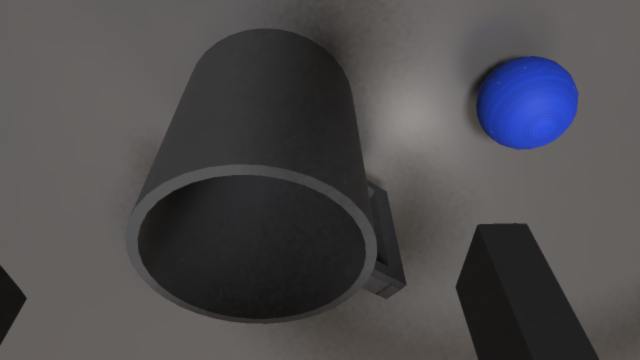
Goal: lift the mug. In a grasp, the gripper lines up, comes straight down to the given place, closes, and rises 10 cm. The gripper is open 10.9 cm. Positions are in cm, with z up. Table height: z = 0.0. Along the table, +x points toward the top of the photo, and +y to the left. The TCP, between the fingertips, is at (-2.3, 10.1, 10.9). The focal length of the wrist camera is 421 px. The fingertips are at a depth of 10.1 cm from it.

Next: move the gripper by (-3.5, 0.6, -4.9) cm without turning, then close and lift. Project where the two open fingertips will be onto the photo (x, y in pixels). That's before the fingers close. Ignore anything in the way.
(103, 218) and (390, 212)

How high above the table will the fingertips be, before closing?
6.0 cm

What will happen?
It's held firmly, and lifts cleanly.

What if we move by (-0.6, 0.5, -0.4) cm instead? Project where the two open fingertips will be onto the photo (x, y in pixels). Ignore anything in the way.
(8, 264) and (435, 253)
